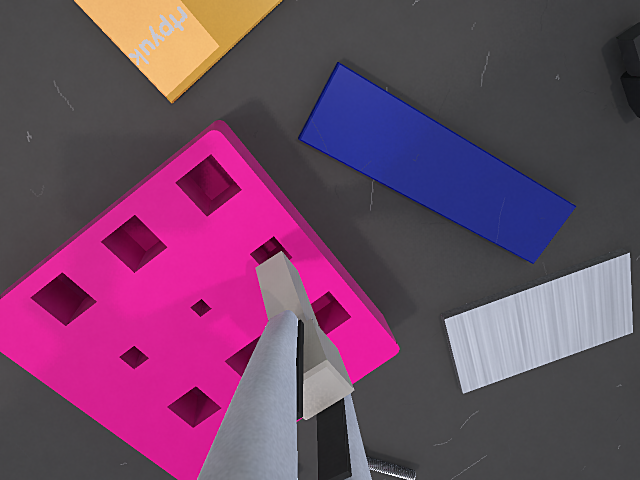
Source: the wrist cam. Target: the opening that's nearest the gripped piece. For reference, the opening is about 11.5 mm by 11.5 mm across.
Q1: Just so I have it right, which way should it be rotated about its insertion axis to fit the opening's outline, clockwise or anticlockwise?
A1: Anticlockwise
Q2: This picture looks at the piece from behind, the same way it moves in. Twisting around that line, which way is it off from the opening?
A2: Clockwise.
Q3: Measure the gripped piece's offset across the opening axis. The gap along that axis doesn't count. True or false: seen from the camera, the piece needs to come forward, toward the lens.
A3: False
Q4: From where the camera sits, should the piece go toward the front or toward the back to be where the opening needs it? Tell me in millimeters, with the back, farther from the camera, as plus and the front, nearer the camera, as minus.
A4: +0.9 mm
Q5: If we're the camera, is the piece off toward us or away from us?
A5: toward us
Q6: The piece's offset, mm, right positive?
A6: 1.5 mm
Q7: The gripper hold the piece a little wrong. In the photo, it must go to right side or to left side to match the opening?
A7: Left side
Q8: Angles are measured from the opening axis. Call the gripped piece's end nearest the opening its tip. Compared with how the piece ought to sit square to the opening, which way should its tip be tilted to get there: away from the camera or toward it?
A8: Away from the camera
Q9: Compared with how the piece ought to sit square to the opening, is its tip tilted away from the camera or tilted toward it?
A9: Toward it
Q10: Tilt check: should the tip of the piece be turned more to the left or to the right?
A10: right
